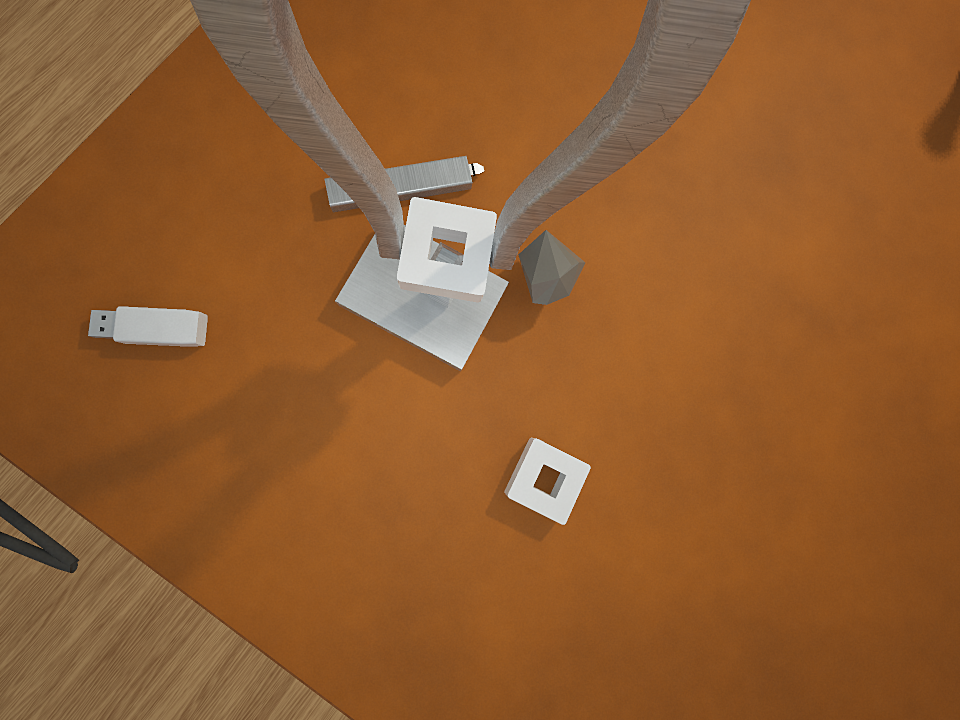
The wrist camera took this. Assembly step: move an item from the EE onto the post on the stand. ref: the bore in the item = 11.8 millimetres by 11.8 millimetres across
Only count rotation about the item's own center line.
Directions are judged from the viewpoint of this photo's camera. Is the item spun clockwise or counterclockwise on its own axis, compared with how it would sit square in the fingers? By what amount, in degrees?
4.8° clockwise
